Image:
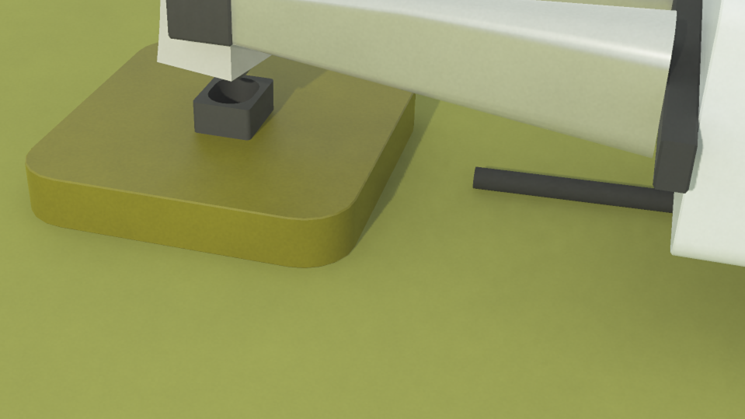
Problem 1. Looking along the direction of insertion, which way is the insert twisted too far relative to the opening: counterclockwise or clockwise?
clockwise
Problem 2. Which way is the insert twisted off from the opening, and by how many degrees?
Clockwise, 13.0°
